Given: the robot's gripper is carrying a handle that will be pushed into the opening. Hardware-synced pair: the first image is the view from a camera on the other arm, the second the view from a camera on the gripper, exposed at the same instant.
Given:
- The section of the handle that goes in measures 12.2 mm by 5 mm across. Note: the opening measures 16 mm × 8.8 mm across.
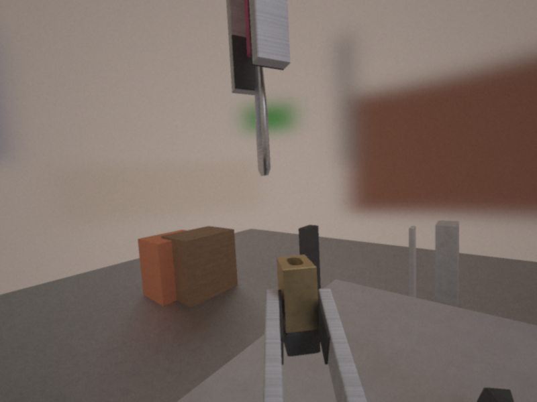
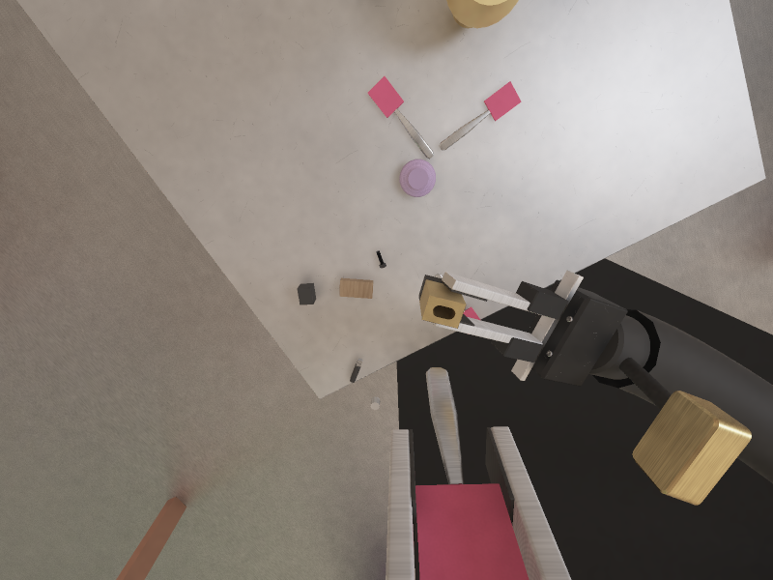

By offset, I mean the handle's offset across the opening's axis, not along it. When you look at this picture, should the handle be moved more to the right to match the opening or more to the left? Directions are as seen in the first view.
right
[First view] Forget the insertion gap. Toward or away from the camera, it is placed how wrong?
Too far away from the camera
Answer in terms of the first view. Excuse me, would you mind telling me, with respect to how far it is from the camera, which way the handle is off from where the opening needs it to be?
Too far from the camera
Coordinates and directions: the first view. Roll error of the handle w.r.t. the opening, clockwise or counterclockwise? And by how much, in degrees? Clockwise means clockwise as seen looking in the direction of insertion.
Counterclockwise, 17.8 degrees
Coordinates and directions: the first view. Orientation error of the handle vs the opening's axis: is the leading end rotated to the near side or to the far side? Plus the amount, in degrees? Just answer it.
Far side, 0.1 degrees
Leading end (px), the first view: [264, 175]
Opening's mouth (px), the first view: [294, 261]
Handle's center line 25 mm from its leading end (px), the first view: [262, 134]
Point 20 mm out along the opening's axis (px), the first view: [293, 228]
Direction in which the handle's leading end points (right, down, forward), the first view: [0.05, 1.00, 0.05]
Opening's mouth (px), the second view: [444, 312]
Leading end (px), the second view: [436, 369]
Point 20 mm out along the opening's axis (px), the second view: [447, 324]
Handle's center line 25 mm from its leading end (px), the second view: [440, 396]
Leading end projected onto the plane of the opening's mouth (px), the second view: [429, 329]
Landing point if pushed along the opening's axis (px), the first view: [269, 260]
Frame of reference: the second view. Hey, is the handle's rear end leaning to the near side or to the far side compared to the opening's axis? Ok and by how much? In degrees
0.0 degrees
